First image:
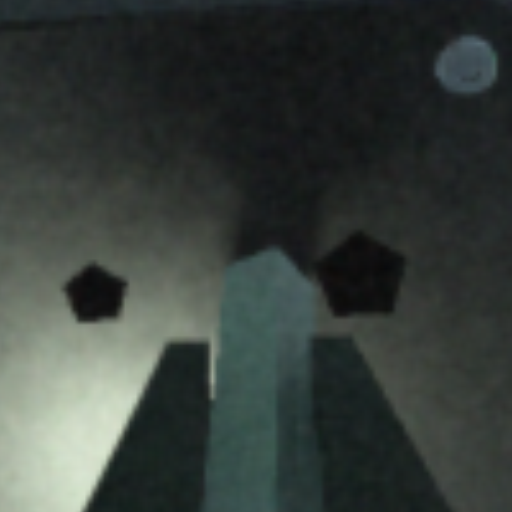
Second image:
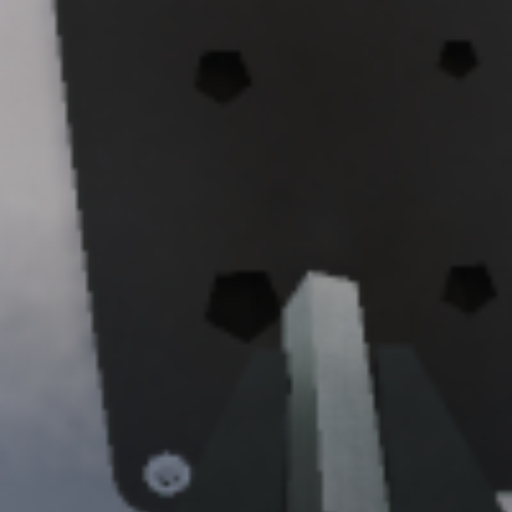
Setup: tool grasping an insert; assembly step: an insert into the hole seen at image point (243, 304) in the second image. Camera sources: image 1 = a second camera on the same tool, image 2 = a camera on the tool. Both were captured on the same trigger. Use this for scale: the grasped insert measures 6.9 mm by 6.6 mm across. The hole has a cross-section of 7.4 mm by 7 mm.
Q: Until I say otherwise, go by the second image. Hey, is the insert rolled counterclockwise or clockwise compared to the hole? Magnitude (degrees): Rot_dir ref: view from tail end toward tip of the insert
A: Clockwise, 18°
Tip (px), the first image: (265, 291)
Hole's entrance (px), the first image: (360, 277)
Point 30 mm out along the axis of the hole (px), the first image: (386, 433)
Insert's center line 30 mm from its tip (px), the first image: (261, 453)
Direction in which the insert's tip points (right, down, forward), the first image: [0.03, -0.33, 0.94]
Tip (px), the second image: (324, 307)
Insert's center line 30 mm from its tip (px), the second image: (336, 450)
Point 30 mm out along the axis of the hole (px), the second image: (230, 444)
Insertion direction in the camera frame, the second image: [-0.01, -0.34, 0.94]
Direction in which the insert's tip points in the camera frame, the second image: [-0.02, -0.34, 0.94]
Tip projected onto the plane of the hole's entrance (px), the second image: (324, 299)
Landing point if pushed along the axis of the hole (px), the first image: (265, 282)
